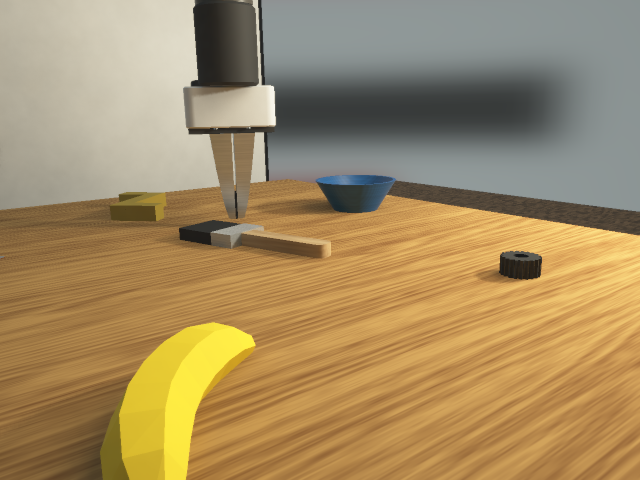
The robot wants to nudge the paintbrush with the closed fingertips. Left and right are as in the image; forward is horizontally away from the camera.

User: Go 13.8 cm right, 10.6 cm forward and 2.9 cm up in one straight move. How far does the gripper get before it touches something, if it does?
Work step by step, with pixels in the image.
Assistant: Path of the gripper's tip: (236, 218) to (355, 178)
Height above the table: 0.9 cm to 3.8 cm
After 10.6 cm, a finger hits the bowl at (320, 182).
Answer: About 10.6 cm
